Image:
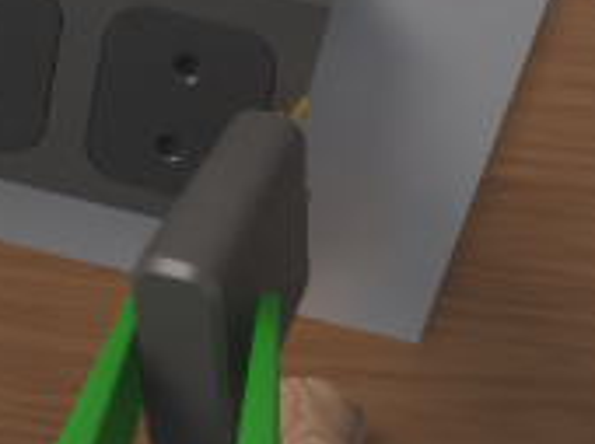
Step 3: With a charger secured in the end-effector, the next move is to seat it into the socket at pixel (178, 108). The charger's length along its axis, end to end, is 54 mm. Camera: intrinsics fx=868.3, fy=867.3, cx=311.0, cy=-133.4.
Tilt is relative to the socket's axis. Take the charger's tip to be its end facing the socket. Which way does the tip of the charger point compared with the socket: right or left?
Right
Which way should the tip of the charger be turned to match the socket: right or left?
Left
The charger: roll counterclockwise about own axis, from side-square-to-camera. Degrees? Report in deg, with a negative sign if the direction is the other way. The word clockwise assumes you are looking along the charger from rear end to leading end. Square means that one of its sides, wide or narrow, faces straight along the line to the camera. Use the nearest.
24
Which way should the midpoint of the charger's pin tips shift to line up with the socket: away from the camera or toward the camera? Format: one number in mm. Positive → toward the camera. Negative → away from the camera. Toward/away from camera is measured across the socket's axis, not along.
0.2
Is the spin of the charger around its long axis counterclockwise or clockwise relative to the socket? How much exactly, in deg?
15° counterclockwise
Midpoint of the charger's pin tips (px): [301, 146]
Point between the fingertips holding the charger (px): [207, 319]
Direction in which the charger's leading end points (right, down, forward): [0.30, -0.30, 0.91]
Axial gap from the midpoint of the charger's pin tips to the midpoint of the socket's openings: 1.9 mm
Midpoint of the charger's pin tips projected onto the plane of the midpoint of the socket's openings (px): [302, 140]
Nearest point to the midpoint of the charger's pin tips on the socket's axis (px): [176, 114]
